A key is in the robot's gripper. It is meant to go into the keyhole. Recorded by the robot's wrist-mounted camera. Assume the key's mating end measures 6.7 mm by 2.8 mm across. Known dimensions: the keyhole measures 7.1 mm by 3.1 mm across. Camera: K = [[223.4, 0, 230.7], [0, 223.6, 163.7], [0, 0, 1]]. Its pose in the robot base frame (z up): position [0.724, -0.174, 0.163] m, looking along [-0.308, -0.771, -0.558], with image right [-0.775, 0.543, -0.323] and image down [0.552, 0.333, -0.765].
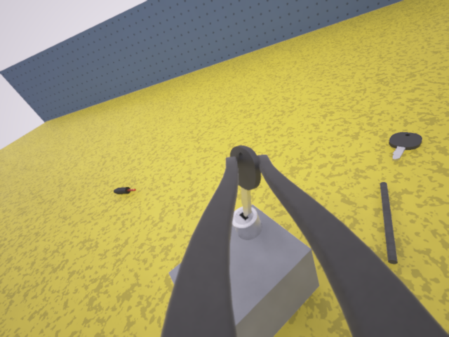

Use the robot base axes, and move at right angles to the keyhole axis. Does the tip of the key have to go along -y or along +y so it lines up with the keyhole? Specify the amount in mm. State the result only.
-y, 1.6 mm

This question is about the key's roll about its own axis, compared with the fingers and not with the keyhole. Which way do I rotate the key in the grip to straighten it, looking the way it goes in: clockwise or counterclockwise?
clockwise

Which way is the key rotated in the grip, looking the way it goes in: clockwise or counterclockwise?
counterclockwise

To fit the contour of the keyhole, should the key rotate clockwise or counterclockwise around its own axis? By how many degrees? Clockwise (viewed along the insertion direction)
Can't tell exactly from this view: somewhere between 16 degrees clockwise and 14 degrees counterclockwise. I'd look again from closer, or from another side.

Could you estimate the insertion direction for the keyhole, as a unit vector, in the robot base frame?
[0.00, 0.00, -1.00]

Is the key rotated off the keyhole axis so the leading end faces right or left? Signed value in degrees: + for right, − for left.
-18

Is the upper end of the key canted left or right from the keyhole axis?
right

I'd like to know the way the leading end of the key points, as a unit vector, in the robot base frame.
[0.36, 0.09, -0.93]

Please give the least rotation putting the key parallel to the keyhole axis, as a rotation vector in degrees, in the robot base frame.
[-5, 21, 0]

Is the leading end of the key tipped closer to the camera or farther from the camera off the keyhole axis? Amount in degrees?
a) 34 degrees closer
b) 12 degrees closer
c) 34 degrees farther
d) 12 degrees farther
b

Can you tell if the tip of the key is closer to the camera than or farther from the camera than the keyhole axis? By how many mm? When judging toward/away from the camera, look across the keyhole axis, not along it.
closer, 1.0 mm
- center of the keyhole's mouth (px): (243, 216)
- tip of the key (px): (246, 215)
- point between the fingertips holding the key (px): (246, 158)
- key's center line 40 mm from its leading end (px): (243, 154)
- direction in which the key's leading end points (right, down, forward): [0.07, 0.94, 0.34]

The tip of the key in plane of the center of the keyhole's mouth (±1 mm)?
yes
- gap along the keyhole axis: 0.7 mm
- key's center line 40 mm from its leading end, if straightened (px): (225, 166)
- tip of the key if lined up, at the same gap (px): (243, 215)
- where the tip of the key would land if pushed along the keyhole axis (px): (247, 216)
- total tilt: 22 degrees
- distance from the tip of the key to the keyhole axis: 2.2 mm
